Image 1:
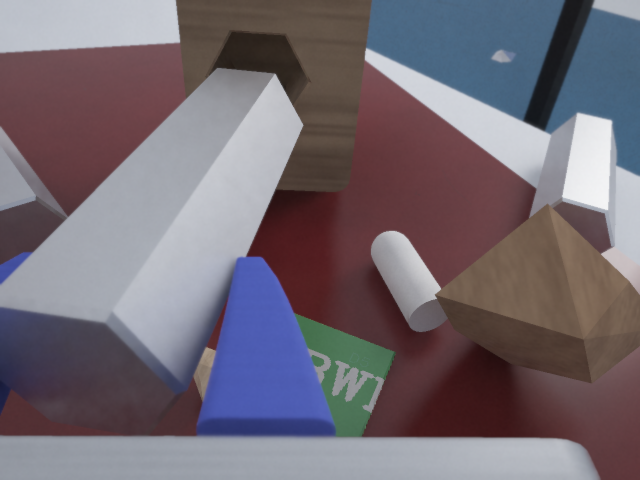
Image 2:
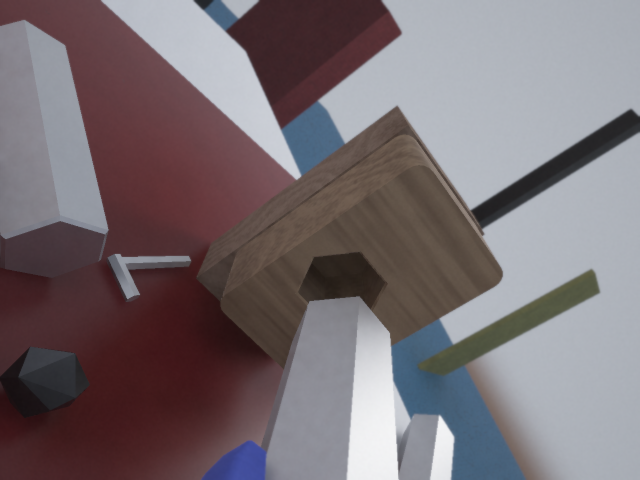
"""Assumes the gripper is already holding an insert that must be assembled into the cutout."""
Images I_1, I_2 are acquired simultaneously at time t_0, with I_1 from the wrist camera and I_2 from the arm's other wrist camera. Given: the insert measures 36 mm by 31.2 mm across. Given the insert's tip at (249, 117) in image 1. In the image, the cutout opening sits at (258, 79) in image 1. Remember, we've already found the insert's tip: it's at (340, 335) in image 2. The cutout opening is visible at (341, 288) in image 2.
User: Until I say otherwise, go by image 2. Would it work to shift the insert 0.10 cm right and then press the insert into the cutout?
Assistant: Not yet. Swing the insert's back end 4.8° right and 8.9° farther from the camera, pivoting on its leading end. Then make that move, and push it straight in.
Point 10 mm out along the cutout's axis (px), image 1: (256, 90)
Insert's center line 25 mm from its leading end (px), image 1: (225, 152)
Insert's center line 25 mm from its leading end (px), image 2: (335, 375)
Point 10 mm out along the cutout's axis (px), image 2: (341, 302)
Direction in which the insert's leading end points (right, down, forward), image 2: [0.10, -0.33, 0.94]
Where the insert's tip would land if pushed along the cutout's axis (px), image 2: (338, 288)
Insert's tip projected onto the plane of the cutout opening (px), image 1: (256, 81)

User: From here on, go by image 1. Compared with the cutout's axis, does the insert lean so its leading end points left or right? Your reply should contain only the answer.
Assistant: Right

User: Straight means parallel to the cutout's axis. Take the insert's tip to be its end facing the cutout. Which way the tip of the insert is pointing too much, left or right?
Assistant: It points too much to the right.

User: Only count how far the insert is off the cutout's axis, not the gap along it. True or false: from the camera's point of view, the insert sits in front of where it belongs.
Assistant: False
